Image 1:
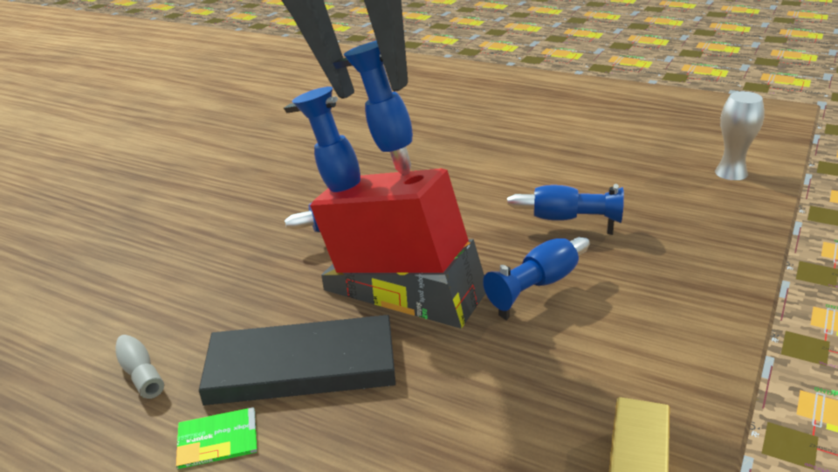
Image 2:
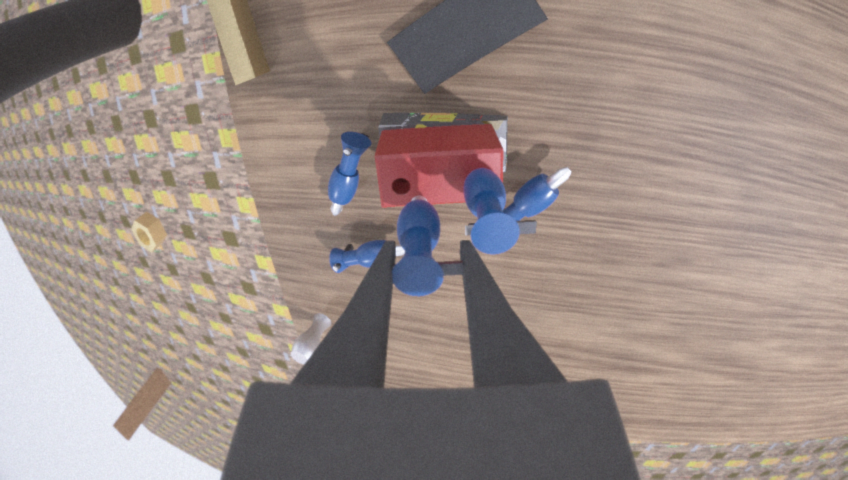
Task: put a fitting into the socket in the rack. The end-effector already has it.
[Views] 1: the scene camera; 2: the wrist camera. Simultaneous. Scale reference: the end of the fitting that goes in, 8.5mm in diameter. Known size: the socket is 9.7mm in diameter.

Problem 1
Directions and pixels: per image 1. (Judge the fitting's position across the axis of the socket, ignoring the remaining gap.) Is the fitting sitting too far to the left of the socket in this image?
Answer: Yes
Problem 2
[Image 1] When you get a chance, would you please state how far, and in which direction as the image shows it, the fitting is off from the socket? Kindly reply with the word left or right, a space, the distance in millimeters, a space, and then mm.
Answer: left 2.8 mm
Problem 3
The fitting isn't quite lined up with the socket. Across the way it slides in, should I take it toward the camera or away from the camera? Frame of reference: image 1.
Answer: toward
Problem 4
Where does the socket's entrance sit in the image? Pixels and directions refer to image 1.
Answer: [413, 179]
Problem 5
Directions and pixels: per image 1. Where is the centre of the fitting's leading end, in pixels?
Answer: [405, 173]
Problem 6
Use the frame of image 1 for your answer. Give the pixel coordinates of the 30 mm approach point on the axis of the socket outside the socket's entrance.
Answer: [394, 121]
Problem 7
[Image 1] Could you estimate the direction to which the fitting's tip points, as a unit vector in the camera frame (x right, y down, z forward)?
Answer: [0.29, 0.87, 0.41]
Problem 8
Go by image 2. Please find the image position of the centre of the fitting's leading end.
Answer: [419, 198]
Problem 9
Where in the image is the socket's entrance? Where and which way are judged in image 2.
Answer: [401, 186]
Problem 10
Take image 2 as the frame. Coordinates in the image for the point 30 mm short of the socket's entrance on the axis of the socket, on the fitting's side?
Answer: [397, 216]
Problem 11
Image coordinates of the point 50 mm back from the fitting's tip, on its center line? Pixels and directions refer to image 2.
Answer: [418, 255]
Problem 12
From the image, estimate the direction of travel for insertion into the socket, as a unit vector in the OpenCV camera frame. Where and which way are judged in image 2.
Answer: [0.00, -0.56, 0.83]
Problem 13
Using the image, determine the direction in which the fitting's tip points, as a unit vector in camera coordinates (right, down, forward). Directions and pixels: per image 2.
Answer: [0.00, -0.56, 0.83]
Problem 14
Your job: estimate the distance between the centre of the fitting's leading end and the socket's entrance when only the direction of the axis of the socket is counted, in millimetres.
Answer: 0.2 mm
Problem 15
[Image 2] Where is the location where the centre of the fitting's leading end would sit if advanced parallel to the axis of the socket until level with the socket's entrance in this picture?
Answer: [419, 198]
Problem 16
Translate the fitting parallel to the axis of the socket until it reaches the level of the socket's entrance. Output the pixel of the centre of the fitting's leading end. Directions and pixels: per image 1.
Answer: [405, 173]
